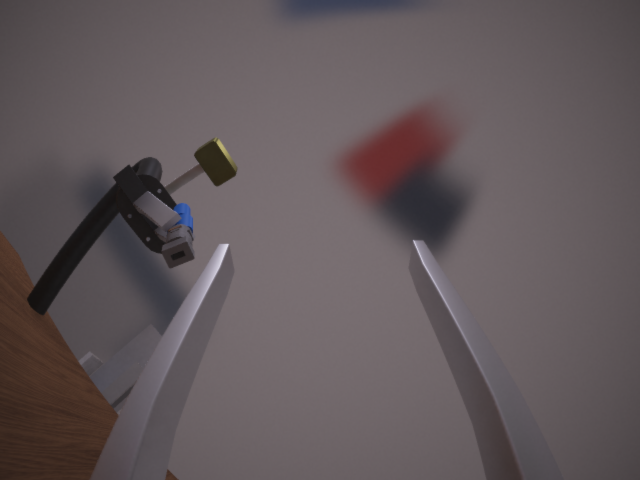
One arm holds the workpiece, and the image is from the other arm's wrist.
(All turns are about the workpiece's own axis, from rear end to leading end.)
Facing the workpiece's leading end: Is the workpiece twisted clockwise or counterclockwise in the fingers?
Clockwise
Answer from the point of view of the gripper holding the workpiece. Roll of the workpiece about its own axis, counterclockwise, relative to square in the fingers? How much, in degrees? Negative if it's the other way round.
14
